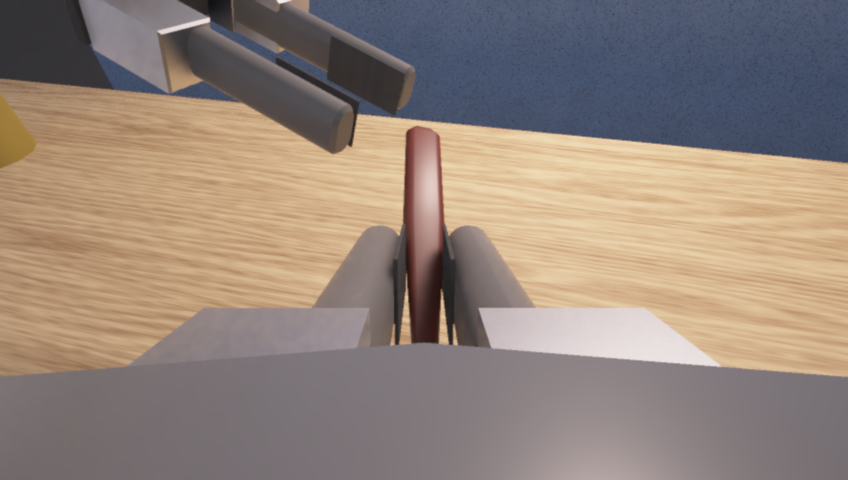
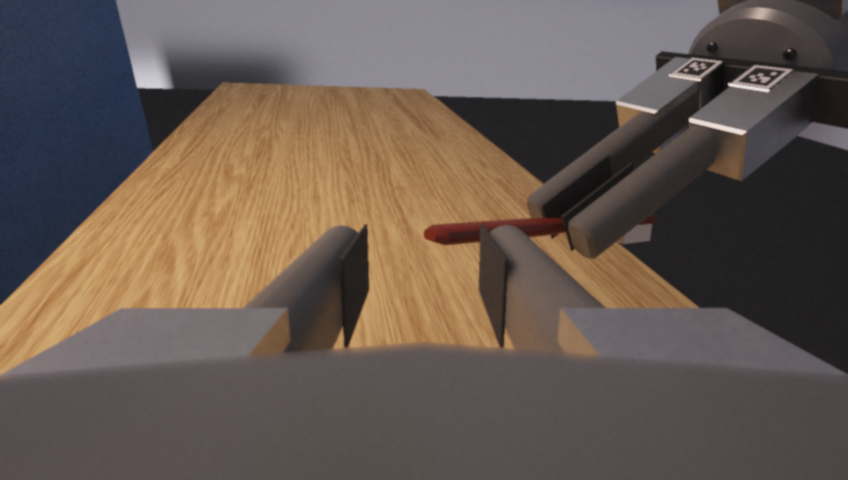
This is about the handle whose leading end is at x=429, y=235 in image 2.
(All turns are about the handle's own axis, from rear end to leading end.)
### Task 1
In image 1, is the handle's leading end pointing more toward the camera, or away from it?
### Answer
Away
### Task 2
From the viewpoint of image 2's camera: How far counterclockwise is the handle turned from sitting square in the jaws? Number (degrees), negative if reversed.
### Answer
+15
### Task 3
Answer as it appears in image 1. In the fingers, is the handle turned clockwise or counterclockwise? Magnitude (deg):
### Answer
Clockwise, 15 degrees
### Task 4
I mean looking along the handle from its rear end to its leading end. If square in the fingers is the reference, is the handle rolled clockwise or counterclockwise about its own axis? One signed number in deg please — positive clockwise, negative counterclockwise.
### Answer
+15
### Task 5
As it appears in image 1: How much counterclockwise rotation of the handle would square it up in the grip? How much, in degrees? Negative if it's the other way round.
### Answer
+15
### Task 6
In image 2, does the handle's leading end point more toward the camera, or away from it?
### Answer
Toward
